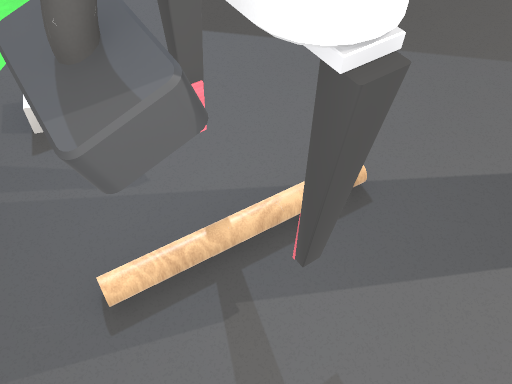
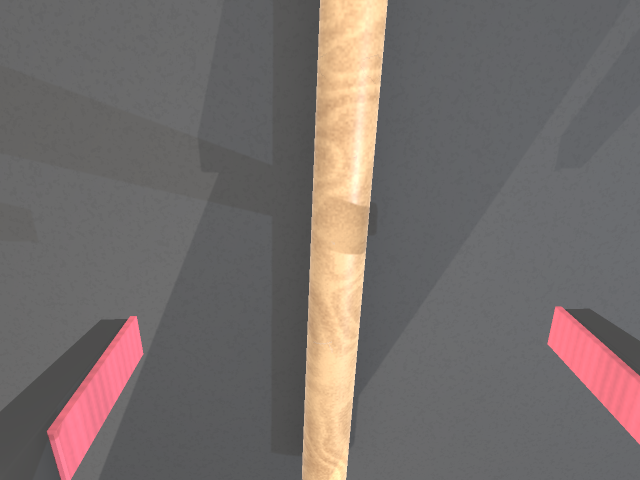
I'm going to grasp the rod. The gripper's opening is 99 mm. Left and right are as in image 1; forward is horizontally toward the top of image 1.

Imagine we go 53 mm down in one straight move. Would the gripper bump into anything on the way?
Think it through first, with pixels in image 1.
Path of the gripper's tip: (244, 186) to (243, 241)
Height above the table: 43 mm to -10 mm
After 45 mm, a finger hits the table at (195, 183).
Answer: Yes.
